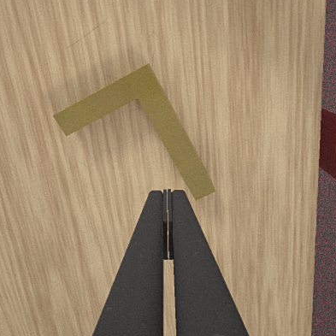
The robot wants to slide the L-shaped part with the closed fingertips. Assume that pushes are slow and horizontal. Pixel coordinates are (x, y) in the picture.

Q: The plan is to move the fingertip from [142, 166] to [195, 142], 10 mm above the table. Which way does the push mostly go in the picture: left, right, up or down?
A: right

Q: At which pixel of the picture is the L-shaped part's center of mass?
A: [146, 123]

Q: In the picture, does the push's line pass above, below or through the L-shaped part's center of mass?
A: Below it

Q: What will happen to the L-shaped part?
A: It slides, and turns counterclockwise by about 25° (seen from above).
